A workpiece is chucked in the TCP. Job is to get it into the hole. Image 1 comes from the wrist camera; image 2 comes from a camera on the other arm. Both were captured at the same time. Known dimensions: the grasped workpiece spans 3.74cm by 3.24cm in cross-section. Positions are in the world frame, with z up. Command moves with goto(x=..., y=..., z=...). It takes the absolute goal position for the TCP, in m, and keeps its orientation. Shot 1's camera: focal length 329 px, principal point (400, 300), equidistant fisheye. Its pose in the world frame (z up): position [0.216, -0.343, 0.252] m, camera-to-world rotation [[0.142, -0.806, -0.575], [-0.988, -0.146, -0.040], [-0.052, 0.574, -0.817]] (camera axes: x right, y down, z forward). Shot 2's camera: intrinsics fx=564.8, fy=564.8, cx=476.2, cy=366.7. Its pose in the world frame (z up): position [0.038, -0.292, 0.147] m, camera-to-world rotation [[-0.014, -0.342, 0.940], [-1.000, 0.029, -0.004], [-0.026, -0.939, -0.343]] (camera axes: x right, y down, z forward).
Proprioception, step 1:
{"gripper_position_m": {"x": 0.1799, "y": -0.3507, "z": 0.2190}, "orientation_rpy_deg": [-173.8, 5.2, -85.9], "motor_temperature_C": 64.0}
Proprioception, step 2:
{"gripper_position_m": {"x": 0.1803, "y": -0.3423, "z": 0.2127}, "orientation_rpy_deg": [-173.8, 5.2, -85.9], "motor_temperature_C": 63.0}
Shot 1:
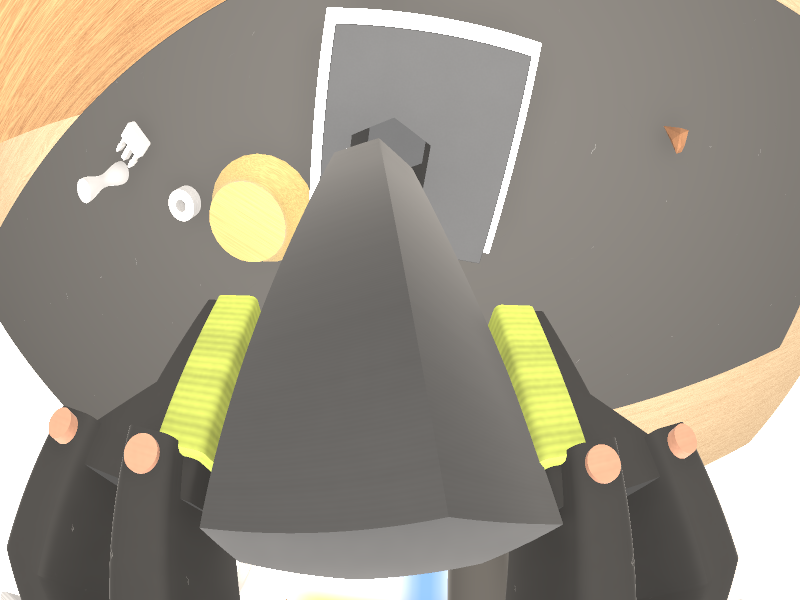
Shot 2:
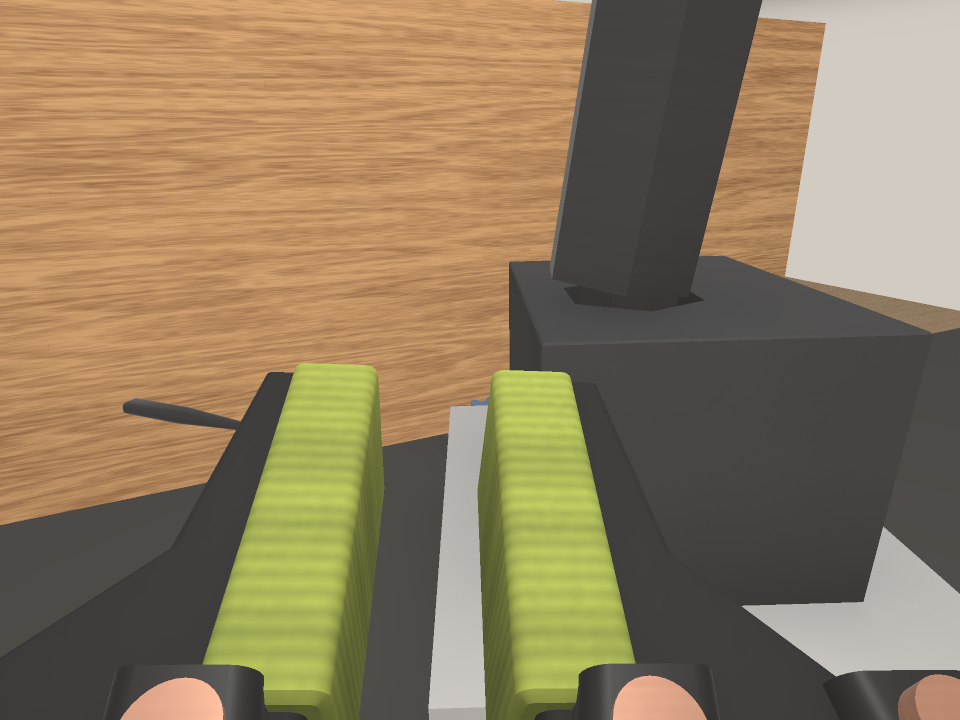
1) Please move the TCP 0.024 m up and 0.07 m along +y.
goto(x=0.1803, y=-0.2723, z=0.2367)
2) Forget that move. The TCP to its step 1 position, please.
goto(x=0.1799, y=-0.3507, z=0.2190)
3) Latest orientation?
[-173.8, 5.2, -85.9]
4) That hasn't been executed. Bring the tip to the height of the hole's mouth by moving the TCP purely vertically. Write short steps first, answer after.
Now at {"x": 0.1803, "y": -0.3423, "z": 0.2127}
Move by {"x": 0.0000, "y": 0.0000, "z": -0.0055}
x: 0.1803 + 0.0000 = 0.1803
y: -0.3423 + 0.0000 = -0.3423
z: 0.2127 - 0.0055 = 0.2072
So: goto(x=0.1803, y=-0.3423, z=0.2072)
